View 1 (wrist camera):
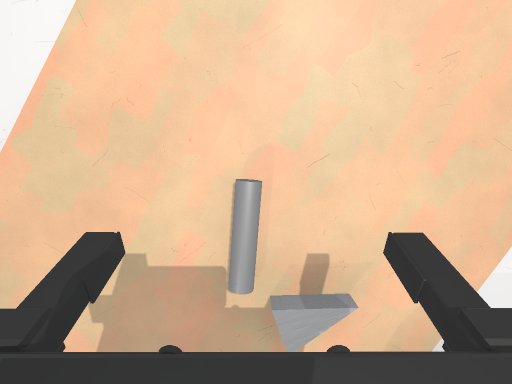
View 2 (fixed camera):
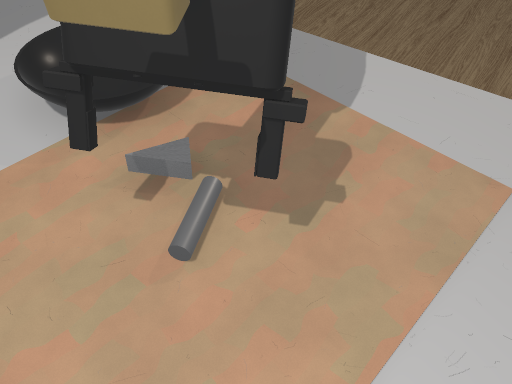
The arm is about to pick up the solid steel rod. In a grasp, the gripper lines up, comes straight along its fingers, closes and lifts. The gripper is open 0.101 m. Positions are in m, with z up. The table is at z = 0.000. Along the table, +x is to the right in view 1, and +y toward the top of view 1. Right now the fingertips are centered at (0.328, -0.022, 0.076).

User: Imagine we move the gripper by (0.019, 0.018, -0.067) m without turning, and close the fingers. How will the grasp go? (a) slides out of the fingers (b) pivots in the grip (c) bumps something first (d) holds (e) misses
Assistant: a

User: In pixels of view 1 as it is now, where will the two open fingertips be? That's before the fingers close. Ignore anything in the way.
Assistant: (204, 179) and (368, 180)

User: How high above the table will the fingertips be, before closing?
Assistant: 0.009 m

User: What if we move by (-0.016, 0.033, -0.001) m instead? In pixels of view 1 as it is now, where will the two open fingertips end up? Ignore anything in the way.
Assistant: (75, 154) and (345, 155)

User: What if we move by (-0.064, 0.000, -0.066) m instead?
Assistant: (69, 209) and (232, 209)
